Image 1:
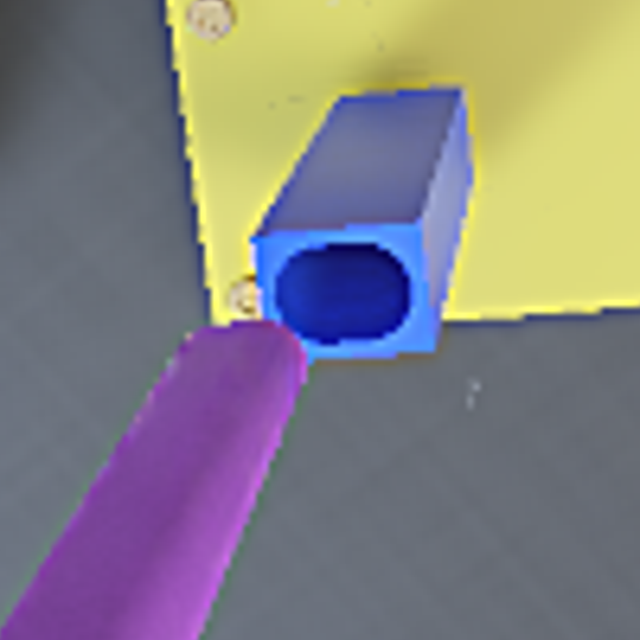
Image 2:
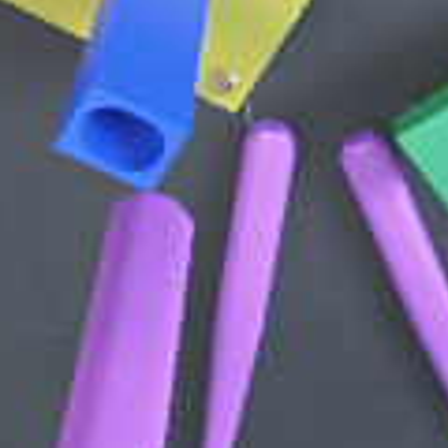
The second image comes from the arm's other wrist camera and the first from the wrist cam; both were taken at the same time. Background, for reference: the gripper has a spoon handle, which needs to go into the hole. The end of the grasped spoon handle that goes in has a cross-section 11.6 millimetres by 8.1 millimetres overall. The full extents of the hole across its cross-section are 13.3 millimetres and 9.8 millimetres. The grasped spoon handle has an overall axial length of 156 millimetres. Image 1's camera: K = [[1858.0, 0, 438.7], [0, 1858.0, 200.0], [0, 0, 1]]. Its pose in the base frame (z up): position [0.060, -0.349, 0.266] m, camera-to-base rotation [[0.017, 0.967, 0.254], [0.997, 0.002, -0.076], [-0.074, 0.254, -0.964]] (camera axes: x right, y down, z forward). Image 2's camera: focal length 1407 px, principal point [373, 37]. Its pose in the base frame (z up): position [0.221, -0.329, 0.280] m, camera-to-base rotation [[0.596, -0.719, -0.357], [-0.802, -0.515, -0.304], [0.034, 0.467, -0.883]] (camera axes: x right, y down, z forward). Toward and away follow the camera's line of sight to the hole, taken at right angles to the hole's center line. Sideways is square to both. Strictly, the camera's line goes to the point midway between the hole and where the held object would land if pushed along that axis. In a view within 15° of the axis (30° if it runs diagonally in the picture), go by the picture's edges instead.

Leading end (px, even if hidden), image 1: [248, 350]
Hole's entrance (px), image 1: [343, 293]
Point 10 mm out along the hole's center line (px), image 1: [329, 327]
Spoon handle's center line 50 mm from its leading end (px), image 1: [108, 620]
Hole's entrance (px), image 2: [121, 139]
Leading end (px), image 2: [154, 207]
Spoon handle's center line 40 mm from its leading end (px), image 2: [119, 403]
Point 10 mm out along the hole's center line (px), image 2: [113, 176]
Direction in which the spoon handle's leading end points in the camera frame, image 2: [-0.03, -0.47, 0.88]
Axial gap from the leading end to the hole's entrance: 13.4 mm
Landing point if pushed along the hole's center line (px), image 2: [163, 156]
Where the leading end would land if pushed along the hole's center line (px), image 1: [272, 303]
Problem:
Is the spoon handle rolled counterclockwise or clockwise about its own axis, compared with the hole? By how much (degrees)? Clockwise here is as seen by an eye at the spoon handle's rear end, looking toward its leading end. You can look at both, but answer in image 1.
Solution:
Counterclockwise, 6.8°
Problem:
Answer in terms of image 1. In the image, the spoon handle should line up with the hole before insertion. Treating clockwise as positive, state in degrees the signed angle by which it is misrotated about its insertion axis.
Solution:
-6.8°
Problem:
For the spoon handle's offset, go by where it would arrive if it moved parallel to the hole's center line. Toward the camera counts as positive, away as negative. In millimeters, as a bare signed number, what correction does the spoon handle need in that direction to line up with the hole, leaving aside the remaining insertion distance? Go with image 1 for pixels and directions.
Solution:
3.8
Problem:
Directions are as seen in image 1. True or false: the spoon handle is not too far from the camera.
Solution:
False
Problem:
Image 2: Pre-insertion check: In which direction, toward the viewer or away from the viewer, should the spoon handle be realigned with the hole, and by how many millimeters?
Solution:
Toward the viewer, 1.7 mm
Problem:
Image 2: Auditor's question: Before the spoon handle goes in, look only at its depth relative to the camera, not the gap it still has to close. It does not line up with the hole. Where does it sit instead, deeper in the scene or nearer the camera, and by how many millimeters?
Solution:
Deeper in the scene, 1.7 mm
